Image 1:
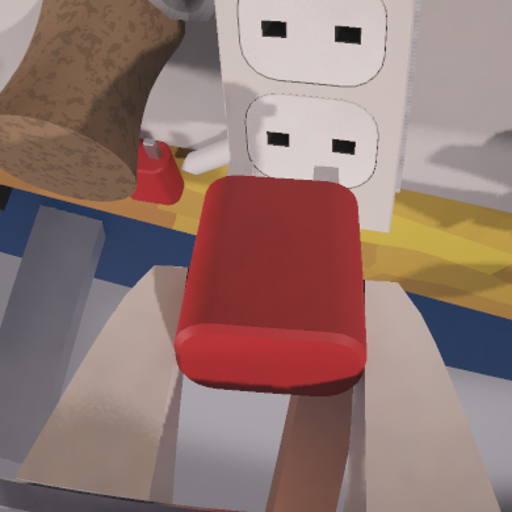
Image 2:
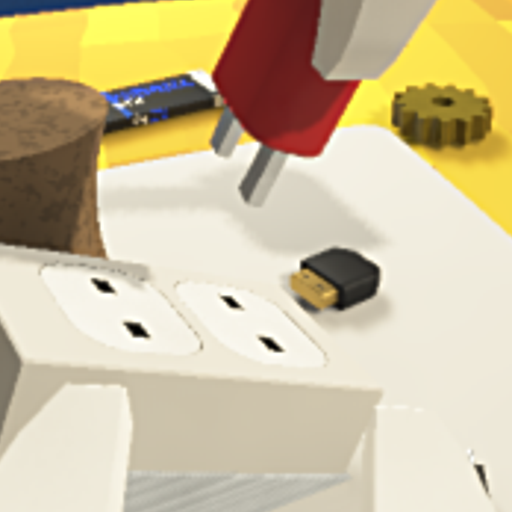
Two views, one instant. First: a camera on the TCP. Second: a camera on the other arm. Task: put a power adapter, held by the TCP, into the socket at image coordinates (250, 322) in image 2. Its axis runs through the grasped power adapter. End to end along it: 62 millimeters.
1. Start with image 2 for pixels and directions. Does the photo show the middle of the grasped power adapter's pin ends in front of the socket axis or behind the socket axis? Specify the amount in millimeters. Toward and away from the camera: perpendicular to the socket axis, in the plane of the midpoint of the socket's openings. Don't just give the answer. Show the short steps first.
Image 2: tip at (233, 174), socket at (250, 322)
Image 1: tip at (283, 168), socket at (310, 31)
Let g be the gap along the axis, d the offset away from image 2's camera, and s the offset to the right in image 2
s ≈ -18.0 mm
In image 2 it looks 31.1 mm out along the axis: 0.93 g + 0.36 d + 0.01 s = 31.1
In image 1 it looks 8.8 mm across the axis (right is positive): -0.97 d + 0.24 s = 8.8
Solving: g = 38.9 mm, d = -13.5 mm
Final answer: 13.5 mm in front

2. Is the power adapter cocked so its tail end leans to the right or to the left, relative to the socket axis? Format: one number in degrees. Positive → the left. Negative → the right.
-6

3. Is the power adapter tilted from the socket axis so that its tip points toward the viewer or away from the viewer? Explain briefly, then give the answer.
If it were straight, the power adapter would be seen about 77° from end-on
It's seen about 68° from end-on
Its tail end leans 77 - 68 = 9° toward the viewer, so its tip points away from the viewer
Final answer: away

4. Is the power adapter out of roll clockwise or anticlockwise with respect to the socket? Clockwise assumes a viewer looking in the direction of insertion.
clockwise
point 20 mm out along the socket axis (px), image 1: (297, 60)
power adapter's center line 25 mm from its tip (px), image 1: (279, 233)
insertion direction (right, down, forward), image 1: [0.27, -0.69, 0.67]
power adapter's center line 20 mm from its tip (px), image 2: (269, 104)
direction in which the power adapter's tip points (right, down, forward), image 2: [-0.40, 0.73, 0.55]
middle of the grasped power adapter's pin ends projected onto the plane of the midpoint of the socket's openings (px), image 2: (179, 314)
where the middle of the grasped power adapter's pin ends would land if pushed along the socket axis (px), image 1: (310, 97)

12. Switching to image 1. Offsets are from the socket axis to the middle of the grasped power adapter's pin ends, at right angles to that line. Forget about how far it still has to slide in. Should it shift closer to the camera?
Yes
